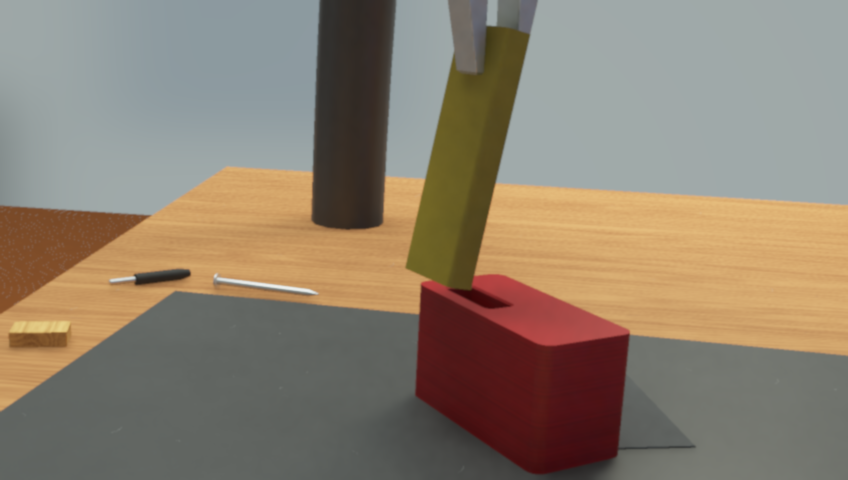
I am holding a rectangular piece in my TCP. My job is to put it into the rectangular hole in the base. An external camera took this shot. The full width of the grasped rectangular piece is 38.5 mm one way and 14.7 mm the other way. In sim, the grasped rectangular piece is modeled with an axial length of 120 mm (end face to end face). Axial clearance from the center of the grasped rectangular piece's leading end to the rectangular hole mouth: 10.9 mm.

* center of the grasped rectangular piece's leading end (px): (437, 278)
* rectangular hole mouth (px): (478, 296)
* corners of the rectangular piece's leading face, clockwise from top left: (402, 267), (427, 270), (473, 290), (448, 287)
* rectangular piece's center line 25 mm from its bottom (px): (449, 227)
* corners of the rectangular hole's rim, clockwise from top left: (444, 287), (469, 284), (514, 305), (488, 308)
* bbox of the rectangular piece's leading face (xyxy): [402, 267, 473, 290]
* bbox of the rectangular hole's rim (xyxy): [444, 284, 514, 308]
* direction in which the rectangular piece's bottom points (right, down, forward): [-0.22, 0.97, 0.11]
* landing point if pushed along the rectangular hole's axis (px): (436, 300)

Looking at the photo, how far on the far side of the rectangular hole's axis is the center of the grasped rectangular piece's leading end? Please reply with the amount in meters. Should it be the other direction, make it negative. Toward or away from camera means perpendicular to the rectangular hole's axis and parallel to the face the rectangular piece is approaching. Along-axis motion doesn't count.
-0.0121

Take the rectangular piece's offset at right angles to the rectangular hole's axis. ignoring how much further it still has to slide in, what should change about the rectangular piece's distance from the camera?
make it farther

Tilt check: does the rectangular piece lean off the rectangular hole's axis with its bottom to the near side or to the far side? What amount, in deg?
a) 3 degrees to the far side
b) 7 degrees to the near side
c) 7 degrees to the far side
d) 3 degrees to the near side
b

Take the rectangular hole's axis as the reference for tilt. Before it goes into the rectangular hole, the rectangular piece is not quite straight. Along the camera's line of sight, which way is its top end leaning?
Away from the camera

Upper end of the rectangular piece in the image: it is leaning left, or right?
right

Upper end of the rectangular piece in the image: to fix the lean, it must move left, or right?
left
